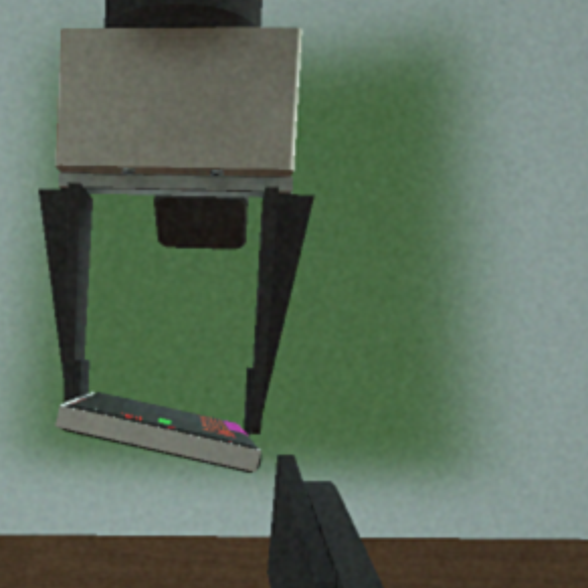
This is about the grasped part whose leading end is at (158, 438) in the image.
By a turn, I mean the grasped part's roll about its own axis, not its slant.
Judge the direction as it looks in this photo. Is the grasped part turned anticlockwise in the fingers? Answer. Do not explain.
no
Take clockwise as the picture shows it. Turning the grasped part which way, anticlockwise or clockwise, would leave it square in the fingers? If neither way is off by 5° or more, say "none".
anticlockwise
